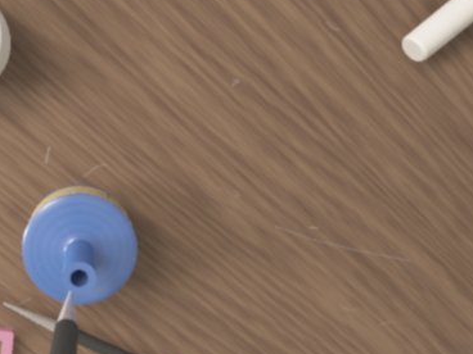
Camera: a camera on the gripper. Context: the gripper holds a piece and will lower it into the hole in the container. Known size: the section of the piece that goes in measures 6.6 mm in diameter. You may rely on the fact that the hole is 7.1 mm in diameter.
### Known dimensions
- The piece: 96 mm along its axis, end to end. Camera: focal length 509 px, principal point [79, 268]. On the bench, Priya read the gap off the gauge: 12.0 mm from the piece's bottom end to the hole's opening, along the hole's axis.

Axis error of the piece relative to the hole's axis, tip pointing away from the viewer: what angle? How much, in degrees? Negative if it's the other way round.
1
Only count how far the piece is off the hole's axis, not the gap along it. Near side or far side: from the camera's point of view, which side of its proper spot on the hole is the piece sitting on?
Far side
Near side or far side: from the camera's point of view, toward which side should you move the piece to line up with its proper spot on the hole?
Near side
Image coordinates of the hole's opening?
[79, 278]
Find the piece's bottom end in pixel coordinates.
[70, 292]
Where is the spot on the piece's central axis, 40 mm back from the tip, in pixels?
[65, 340]
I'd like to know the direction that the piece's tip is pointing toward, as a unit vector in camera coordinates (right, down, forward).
[0.02, -0.29, 0.96]
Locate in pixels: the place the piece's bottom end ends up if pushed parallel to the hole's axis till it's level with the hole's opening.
[71, 281]
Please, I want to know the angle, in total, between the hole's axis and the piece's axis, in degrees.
2°
